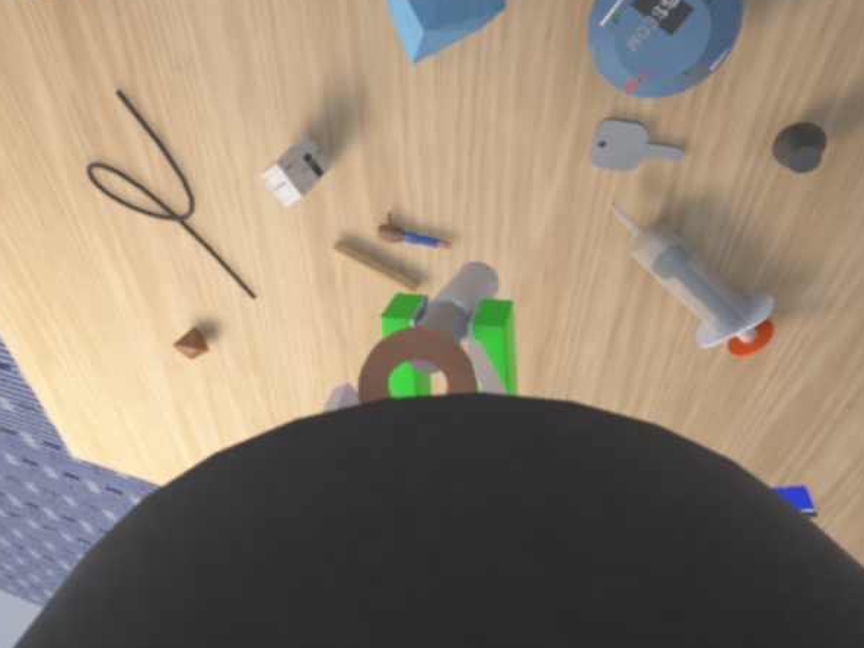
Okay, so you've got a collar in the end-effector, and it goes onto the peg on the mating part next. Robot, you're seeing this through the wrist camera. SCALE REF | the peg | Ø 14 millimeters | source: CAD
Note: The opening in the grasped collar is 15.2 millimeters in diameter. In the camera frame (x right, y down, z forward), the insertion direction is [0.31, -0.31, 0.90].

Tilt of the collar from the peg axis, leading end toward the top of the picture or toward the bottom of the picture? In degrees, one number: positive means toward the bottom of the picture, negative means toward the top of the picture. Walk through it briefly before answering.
Leading end at x=417, y=382
10 mm back along its center line: x=417, y=392
If it were straight, that would be at x=405, y=400
The difference has a component of 8.1 px toward the top of the picture
At about 3.66 px/mm, that's 8.1 / 3.66 = 2.2 mm
Its rear end leans asin(2.2 / 10) = 13° that way, so its leading end points toward the bottom of the picture
=> 13

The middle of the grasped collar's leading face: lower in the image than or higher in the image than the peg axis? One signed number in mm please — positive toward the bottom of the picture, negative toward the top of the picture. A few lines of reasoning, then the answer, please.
Leading end at x=417, y=382, peg at x=426, y=351
Gap along the axis ≈ 13.7 mm
Pushed straight on, it lands at x=432, y=361
Its miss has a component of 9.9 px toward the bottom of the picture
Scale that way ≈ 3.26 px/mm
Offset = 9.9 / 3.26 = 3.0 mm
=> 3.0

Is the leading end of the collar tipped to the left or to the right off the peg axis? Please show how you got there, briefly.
Leading end at x=417, y=382
10 mm back along its center line: x=417, y=392
If it were straight, that would be at x=405, y=400
The difference has a component of 10.7 px to the right
At about 3.94 px/mm, that's 10.7 / 3.94 = 2.7 mm
Its rear end leans asin(2.7 / 10) = 16° that way, so its leading end points to the left
=> Left

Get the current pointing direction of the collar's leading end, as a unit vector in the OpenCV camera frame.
[0.04, -0.11, 0.99]
